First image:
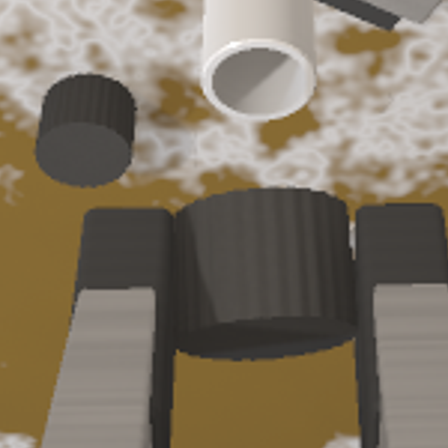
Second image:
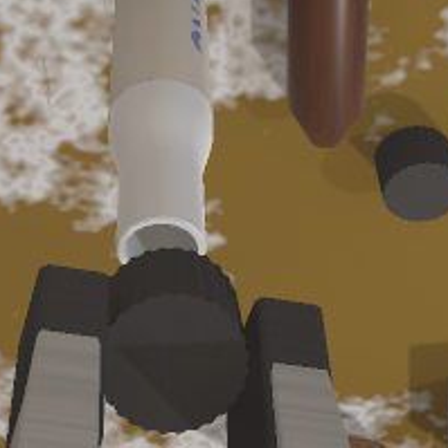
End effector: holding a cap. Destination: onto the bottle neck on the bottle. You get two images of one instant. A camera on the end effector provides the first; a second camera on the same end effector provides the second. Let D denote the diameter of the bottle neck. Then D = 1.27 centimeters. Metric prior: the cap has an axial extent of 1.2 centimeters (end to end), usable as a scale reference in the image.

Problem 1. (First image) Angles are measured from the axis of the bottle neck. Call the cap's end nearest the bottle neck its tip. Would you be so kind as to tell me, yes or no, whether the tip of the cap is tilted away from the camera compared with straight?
No
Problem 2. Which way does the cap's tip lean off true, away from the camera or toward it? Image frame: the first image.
Toward
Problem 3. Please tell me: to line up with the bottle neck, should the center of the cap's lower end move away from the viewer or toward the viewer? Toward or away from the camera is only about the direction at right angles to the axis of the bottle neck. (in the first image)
Toward
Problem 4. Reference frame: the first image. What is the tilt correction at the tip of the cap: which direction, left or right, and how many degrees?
Right, 3°
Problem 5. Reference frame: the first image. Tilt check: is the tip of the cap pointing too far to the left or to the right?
left
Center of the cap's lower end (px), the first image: (260, 215)
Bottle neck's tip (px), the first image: (259, 82)
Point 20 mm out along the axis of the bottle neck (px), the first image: (259, 237)
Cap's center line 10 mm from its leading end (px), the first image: (266, 319)
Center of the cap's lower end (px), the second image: (168, 312)
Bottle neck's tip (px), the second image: (161, 250)
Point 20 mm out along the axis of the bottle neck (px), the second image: (161, 373)
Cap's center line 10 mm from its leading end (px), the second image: (172, 355)
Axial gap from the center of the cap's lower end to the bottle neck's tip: 14.1 mm
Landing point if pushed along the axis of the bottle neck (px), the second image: (167, 229)
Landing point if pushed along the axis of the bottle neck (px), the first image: (259, 109)
